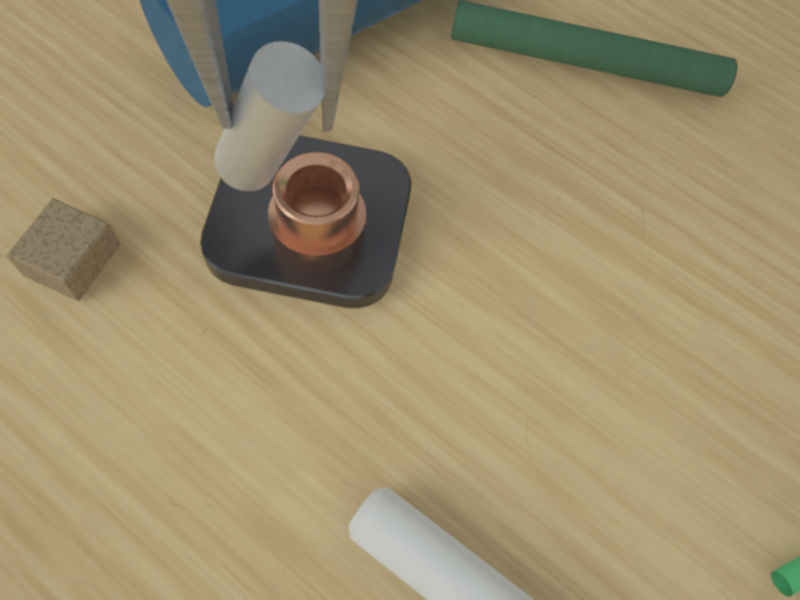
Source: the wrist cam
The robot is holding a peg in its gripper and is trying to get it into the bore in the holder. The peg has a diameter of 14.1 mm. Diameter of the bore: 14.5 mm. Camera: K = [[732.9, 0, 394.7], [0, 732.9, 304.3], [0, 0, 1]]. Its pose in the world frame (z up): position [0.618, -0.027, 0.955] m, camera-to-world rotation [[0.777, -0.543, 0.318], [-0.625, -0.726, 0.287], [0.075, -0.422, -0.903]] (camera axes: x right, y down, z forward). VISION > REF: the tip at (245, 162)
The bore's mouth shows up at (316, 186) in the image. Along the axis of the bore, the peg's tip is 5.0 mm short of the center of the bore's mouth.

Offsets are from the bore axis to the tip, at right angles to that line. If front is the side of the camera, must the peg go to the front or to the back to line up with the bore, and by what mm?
To the front, 5.0 mm.

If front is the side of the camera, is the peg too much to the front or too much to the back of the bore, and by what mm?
Too much to the back, 5.0 mm.

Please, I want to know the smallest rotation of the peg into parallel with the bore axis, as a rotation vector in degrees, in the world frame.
[-20, -8, 0]
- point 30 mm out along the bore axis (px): (312, 101)

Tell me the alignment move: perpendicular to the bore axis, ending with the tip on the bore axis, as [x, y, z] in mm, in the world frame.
[11.1, -12.1, 0.0]

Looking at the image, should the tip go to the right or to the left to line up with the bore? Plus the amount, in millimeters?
15.6 mm right

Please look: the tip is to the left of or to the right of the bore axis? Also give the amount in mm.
15.6 mm left

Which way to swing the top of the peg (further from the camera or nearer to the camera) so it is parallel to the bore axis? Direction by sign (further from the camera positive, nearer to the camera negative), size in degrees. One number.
14

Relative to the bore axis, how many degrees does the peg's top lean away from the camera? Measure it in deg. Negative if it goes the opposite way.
-14
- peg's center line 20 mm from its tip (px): (264, 123)

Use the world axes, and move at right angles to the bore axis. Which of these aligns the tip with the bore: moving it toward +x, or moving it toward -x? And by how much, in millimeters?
11.1 mm +x
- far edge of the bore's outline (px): (312, 161)

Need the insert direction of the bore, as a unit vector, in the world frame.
[0.00, 0.00, -1.00]

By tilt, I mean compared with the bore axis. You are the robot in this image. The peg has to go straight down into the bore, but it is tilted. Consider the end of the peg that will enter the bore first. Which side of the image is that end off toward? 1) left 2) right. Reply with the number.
1

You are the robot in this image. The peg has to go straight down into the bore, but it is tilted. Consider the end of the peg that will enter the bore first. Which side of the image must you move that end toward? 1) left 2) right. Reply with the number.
2
